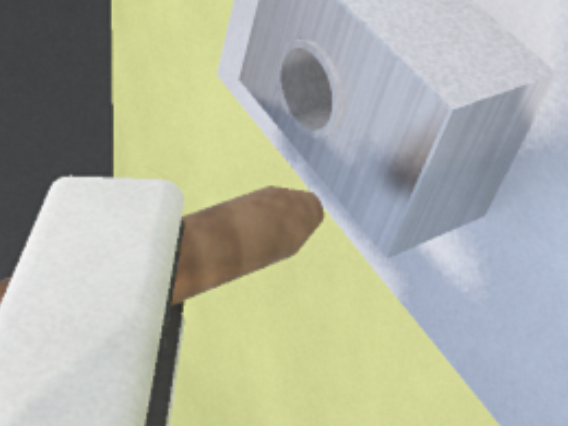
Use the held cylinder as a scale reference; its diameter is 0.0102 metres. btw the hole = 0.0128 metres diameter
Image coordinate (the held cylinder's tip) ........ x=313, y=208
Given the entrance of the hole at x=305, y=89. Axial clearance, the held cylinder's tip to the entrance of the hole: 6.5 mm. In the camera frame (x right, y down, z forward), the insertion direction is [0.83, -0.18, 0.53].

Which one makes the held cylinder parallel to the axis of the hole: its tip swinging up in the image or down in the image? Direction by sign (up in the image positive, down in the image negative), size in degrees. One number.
0

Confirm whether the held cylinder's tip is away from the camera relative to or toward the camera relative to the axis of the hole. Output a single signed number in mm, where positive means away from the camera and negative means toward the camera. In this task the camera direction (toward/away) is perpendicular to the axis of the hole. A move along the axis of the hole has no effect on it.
-2
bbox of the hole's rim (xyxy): [280, 48, 332, 130]
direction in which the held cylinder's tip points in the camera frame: [0.83, -0.19, 0.53]
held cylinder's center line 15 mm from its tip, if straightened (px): x=225, y=241
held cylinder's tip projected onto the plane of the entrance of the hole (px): x=348, y=194
